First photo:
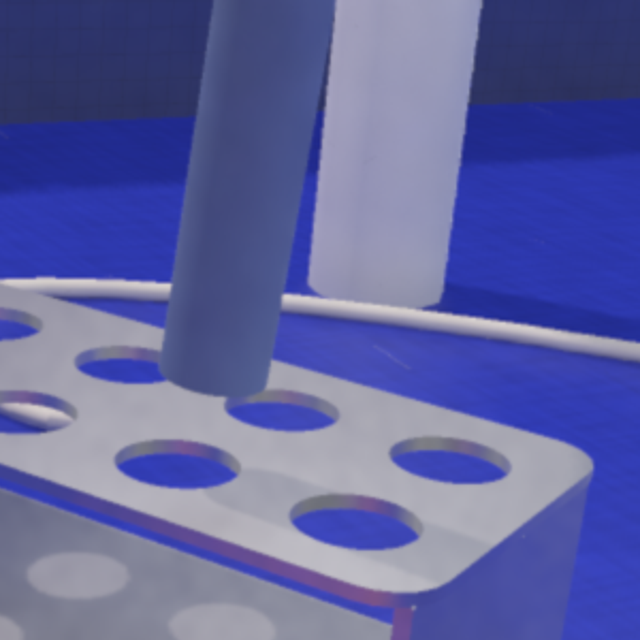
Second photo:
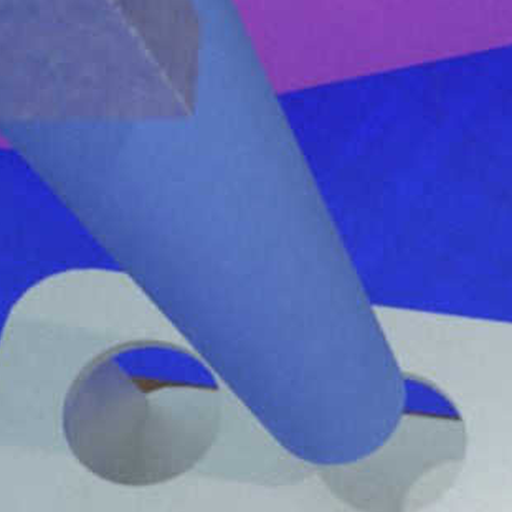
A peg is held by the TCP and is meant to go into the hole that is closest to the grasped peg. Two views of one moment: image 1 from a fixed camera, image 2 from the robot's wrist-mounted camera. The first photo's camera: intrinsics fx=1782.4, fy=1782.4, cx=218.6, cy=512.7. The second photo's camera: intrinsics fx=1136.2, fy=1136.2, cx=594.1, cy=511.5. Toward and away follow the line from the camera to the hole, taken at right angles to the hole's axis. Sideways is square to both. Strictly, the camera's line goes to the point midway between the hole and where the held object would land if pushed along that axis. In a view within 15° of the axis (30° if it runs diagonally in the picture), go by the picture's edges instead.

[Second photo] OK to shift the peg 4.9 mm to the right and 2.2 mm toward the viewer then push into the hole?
No. Swing the peg's top 4.6 degrees to the right, pivoting on its tip. Then make that move, and guide it straight in.
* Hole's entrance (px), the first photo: [177, 463]
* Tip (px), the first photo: [213, 375]
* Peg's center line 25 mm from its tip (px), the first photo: [237, 225]
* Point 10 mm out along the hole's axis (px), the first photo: [181, 406]
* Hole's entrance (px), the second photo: [390, 442]
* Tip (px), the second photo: [334, 396]
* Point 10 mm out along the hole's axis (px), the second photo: [383, 418]
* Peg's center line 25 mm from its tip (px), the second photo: [279, 313]
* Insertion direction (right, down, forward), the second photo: [-0.09, 0.24, 0.97]
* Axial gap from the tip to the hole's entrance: 16.8 mm
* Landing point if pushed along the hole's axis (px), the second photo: [351, 438]
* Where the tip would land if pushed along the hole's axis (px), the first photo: [205, 471]

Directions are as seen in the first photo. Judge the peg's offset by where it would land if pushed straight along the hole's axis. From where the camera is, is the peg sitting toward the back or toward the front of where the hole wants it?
front

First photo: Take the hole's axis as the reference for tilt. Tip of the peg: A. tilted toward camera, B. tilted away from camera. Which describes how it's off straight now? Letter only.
B

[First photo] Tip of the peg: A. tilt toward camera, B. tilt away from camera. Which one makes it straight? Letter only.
A
